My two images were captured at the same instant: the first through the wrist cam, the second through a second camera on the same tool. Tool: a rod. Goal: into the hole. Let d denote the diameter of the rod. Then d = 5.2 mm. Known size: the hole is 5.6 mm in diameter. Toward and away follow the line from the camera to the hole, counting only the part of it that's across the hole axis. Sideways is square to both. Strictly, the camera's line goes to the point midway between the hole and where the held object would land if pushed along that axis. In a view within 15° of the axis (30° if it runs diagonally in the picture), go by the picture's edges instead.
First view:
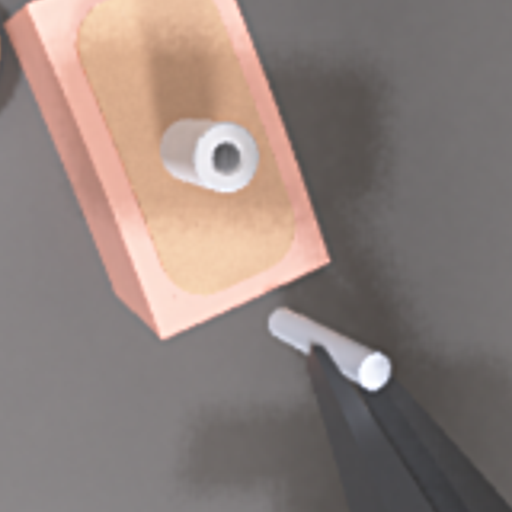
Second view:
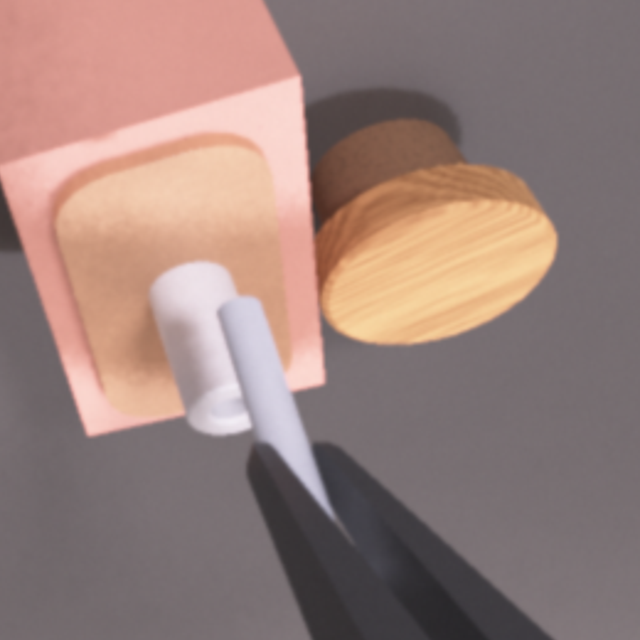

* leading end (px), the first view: [281, 322]
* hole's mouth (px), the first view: [227, 157]
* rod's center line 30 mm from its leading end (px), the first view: [356, 361]
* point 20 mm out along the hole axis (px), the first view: [267, 164]
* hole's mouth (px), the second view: [231, 411]
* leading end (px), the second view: [238, 309]
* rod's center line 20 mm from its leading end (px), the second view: [282, 444]
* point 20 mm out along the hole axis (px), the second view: [272, 530]
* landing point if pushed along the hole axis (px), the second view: [226, 278]
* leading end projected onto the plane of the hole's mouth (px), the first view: [271, 315]
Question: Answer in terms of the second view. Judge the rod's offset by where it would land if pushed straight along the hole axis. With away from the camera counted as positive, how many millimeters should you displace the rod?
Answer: 30.6 mm
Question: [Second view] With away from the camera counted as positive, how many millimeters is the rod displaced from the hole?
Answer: -30.6 mm
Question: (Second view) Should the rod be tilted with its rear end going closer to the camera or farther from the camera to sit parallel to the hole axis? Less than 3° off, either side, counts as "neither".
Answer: neither
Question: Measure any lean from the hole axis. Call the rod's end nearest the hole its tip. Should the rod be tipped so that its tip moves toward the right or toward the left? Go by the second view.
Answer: Its tip should move toward the left.
